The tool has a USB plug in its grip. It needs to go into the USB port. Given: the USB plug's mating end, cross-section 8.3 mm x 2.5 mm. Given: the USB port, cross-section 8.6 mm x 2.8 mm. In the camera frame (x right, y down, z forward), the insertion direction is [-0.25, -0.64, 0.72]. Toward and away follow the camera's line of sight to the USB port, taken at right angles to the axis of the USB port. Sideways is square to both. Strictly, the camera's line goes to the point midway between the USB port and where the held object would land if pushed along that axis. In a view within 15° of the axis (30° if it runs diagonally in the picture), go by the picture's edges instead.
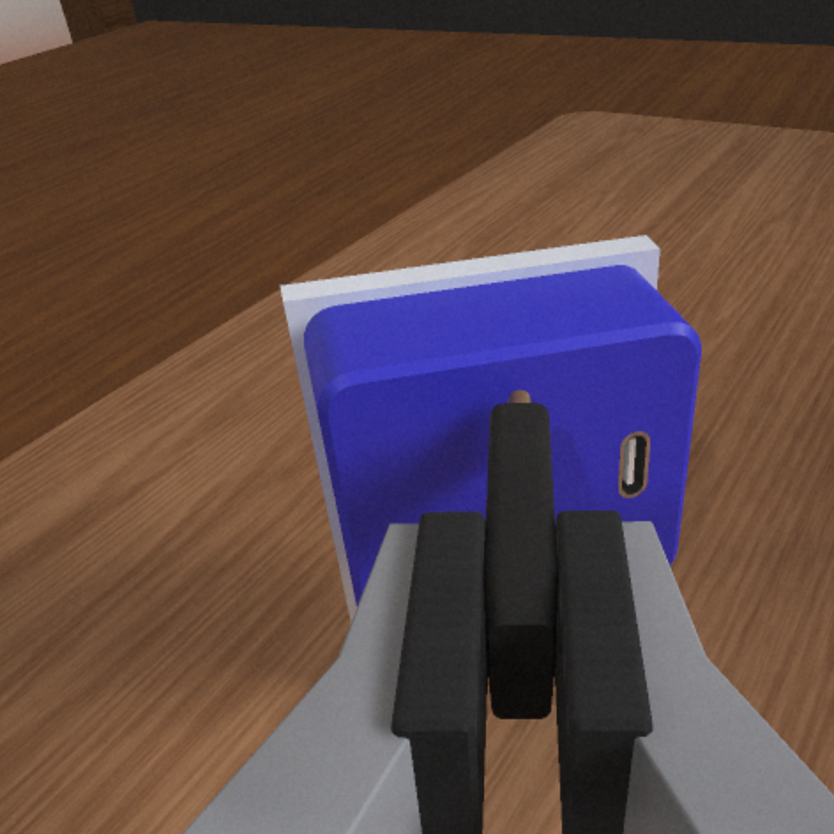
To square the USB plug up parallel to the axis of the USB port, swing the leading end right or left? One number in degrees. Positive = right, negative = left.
-13

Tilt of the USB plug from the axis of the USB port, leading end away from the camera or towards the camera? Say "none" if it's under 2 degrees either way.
Away

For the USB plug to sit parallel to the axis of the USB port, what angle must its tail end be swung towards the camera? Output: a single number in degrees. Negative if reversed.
-8

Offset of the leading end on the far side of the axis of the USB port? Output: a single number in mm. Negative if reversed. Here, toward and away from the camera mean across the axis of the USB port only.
-15.9

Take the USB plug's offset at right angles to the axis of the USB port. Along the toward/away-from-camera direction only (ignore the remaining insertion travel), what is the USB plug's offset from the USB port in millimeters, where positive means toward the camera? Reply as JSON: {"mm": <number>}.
{"mm": 15.9}
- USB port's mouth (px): (633, 465)
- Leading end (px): (519, 422)
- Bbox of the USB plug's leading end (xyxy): [507, 389, 530, 454]
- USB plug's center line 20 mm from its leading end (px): (520, 529)
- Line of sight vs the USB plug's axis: 30 degrees
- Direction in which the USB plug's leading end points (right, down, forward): [0.01, -0.66, 0.75]
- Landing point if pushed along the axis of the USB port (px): (514, 413)
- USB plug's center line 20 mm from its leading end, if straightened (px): (574, 526)
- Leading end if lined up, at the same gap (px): (640, 474)
